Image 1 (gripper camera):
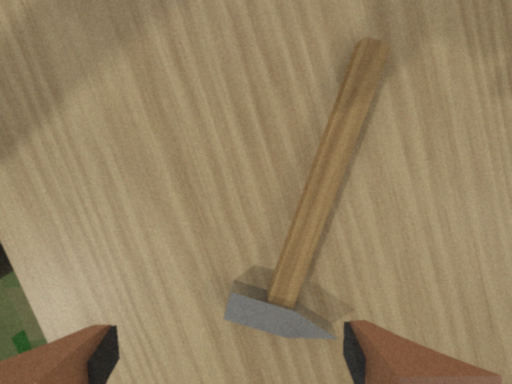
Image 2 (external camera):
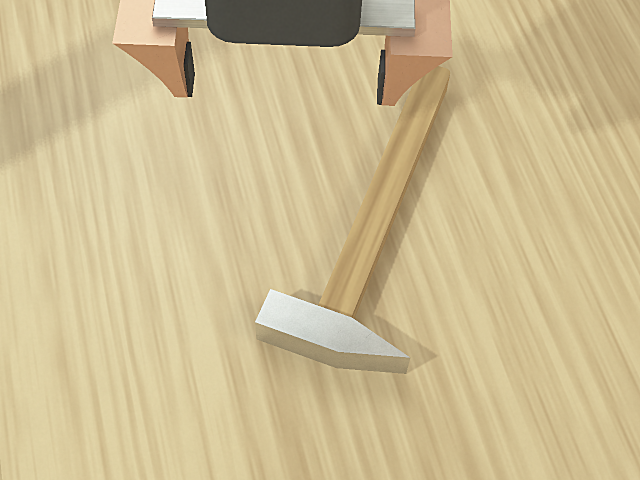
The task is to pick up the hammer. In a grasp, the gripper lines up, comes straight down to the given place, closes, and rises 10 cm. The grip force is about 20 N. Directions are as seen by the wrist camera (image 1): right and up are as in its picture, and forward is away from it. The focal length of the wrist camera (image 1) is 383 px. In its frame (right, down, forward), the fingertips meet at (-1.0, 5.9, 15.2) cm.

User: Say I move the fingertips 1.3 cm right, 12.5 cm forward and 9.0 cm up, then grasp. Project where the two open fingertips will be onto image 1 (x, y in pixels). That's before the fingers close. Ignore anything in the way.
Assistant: (199, 149) and (322, 147)

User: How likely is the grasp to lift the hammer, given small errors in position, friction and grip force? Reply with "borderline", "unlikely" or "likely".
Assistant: unlikely
